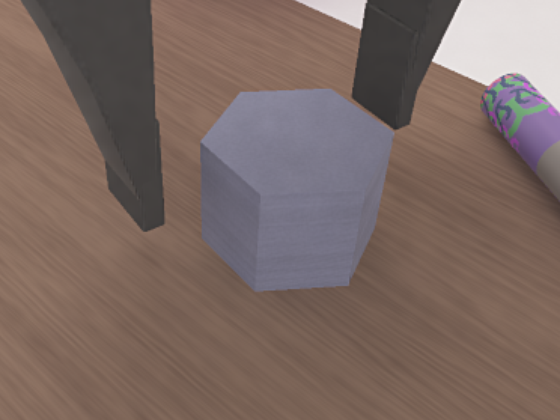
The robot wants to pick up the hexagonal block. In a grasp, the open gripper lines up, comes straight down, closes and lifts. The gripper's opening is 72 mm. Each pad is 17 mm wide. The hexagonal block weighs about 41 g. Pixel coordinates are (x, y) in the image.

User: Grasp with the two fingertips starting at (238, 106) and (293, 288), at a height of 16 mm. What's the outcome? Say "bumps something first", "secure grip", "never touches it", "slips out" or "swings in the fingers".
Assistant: secure grip
